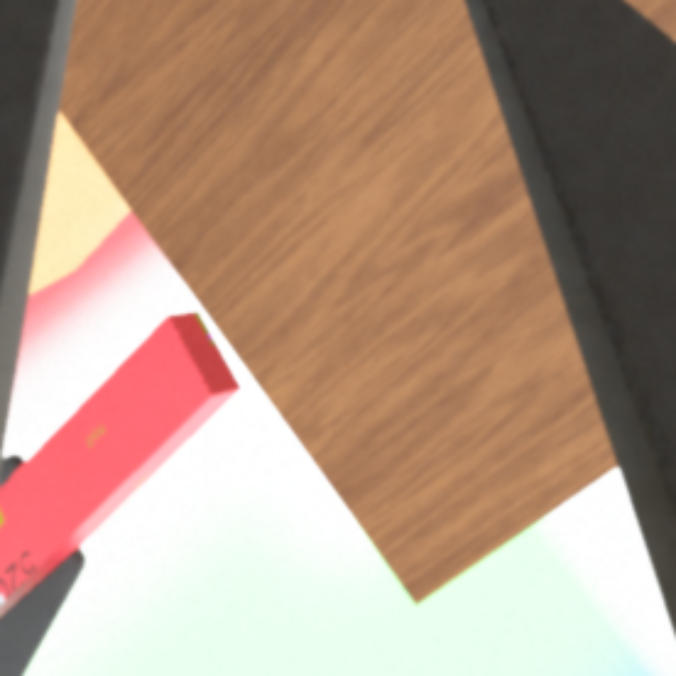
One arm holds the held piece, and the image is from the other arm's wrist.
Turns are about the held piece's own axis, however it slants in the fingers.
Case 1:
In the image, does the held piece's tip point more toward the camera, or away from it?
toward
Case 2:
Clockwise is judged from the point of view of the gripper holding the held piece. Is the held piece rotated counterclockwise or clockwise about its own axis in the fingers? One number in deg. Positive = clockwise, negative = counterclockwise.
-14
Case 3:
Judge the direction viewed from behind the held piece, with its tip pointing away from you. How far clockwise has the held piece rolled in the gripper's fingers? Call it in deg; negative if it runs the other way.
-14
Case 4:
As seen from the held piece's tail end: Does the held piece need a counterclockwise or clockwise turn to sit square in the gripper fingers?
clockwise
